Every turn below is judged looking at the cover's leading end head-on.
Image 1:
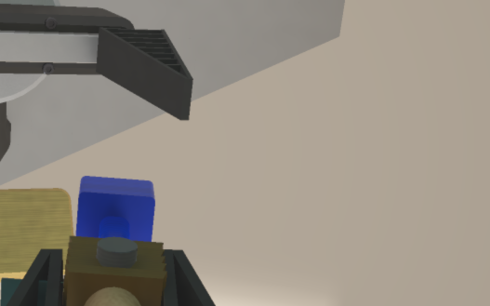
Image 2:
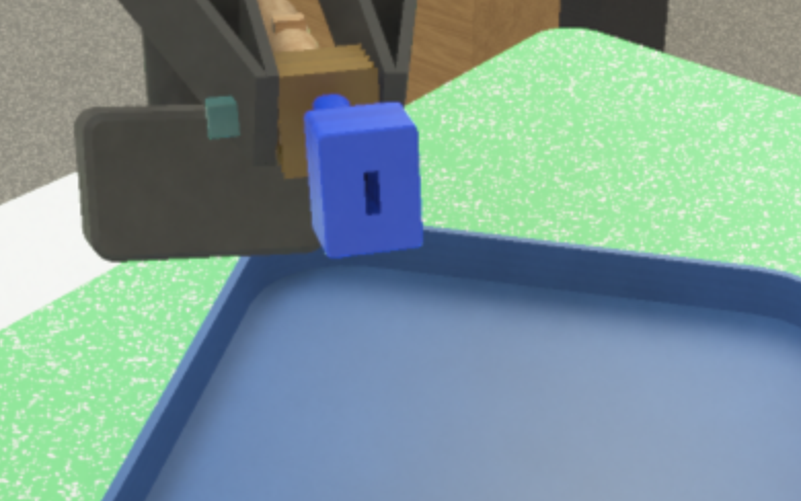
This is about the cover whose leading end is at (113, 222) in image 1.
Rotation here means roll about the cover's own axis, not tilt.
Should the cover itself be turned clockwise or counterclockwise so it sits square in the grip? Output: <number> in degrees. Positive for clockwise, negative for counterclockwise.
+4
